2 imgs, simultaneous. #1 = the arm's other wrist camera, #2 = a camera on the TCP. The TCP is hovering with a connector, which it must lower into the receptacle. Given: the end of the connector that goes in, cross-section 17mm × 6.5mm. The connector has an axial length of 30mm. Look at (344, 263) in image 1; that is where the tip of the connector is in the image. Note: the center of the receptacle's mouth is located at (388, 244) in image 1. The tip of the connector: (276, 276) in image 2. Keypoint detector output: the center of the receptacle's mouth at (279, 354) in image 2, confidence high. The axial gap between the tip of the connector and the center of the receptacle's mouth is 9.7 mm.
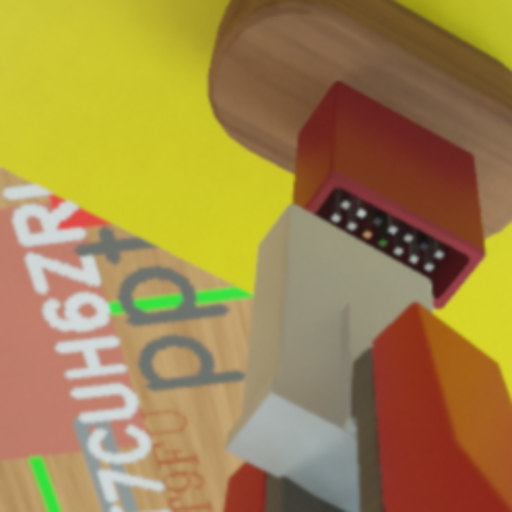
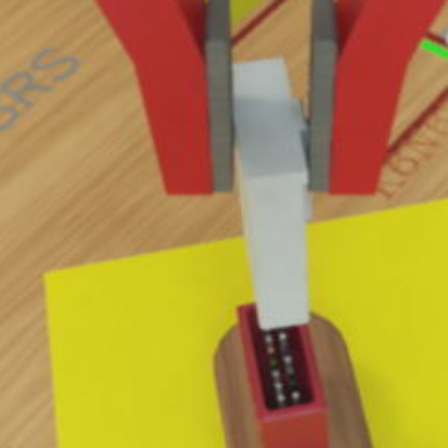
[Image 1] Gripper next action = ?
Move the connector 4 mm to the right and 4 mm away from the viewer. Then guide it straight in.
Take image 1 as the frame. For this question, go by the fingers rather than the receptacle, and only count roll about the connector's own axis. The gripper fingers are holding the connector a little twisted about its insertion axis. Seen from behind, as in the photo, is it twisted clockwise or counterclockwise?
Counterclockwise
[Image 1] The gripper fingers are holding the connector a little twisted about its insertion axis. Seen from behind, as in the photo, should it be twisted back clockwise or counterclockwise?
Clockwise
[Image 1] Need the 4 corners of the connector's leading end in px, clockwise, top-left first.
(290, 200), (433, 280), (396, 324), (255, 247)
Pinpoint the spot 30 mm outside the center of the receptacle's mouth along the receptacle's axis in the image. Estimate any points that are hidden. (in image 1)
(391, 437)
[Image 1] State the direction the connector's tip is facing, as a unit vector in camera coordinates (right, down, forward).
[0.02, -0.46, 0.89]
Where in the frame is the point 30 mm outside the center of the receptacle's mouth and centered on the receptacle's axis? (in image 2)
(261, 213)
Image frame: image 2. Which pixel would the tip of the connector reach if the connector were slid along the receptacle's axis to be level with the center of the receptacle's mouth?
(281, 318)
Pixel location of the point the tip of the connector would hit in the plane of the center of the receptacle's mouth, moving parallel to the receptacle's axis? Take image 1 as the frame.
(346, 210)
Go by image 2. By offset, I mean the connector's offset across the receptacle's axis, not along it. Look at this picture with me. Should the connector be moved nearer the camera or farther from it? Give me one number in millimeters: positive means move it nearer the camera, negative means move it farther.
+6 mm
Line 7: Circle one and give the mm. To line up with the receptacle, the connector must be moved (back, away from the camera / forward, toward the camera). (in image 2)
Forward, toward the camera, 6 mm
